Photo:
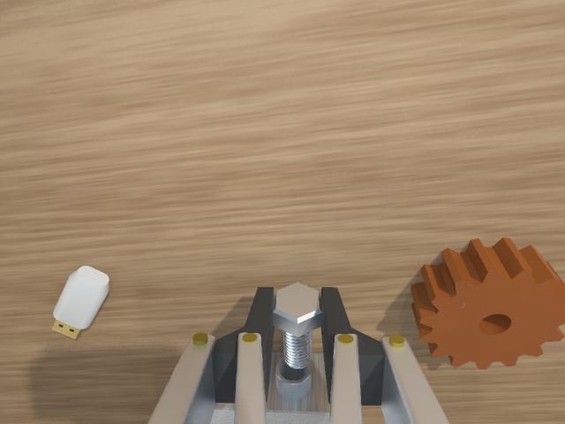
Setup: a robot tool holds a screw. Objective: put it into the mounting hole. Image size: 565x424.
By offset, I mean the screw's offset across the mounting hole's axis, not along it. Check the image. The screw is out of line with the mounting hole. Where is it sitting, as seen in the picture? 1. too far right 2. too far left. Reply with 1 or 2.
1
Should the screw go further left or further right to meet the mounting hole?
left
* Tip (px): (297, 357)
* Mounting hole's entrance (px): (293, 367)
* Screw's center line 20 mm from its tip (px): (297, 326)
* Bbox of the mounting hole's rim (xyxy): [279, 355, 307, 380]
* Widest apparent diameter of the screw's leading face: 26 px
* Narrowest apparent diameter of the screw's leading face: 23 px
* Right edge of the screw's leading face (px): (310, 357)
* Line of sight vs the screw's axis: 37°
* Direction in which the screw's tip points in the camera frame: [0.02, 0.83, 0.55]
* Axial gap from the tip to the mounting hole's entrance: 0.006 m
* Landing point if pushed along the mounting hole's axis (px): (297, 366)
